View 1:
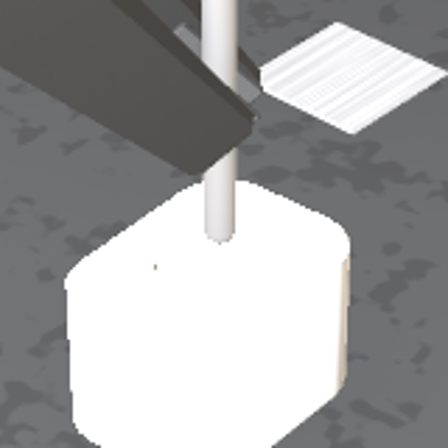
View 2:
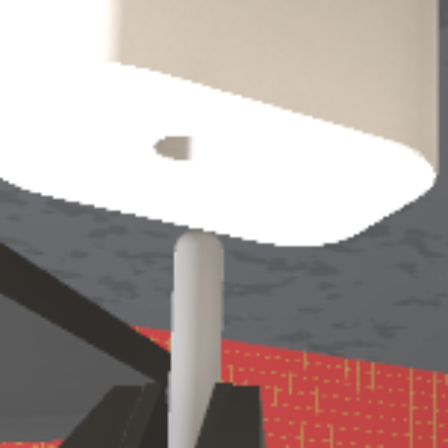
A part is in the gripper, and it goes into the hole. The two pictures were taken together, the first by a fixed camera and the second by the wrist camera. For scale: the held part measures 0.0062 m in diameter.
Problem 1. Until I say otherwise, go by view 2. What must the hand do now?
Move the part 1.8 mm to the left and 8.7 mm nearer to the camera. Then slide it straight in.
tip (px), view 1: (219, 240)
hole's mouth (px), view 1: (174, 266)
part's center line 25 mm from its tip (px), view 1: (219, 132)
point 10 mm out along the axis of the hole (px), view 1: (173, 224)
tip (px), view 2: (200, 231)
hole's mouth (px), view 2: (188, 150)
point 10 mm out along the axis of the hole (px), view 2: (185, 229)
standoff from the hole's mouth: 6.8 mm
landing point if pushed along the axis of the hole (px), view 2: (201, 180)
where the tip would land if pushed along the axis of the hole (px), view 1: (220, 269)
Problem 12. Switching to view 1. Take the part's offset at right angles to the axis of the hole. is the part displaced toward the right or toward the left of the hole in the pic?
toward the right
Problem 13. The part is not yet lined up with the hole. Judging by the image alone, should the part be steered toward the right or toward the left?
Toward the left
